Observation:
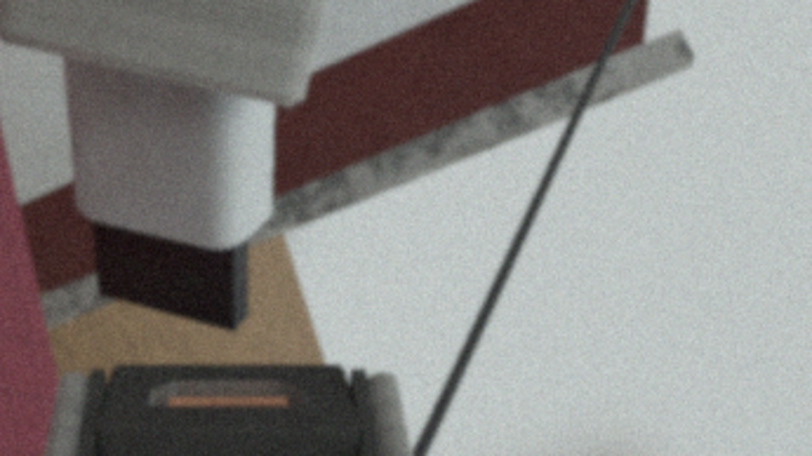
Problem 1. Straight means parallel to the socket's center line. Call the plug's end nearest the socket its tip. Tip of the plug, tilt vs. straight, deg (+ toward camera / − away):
-11°

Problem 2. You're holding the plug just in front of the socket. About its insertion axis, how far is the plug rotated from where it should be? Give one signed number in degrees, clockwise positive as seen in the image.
+27°

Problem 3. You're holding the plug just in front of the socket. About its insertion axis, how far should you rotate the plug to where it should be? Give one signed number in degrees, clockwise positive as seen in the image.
-27°

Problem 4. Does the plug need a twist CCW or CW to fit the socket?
It needs a 27° twist CCW.

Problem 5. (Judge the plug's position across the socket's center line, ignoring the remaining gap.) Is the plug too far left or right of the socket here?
left

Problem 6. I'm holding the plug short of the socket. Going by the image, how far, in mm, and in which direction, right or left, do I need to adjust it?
4.7 mm, right

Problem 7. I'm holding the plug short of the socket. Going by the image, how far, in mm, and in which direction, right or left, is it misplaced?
4.7 mm, left
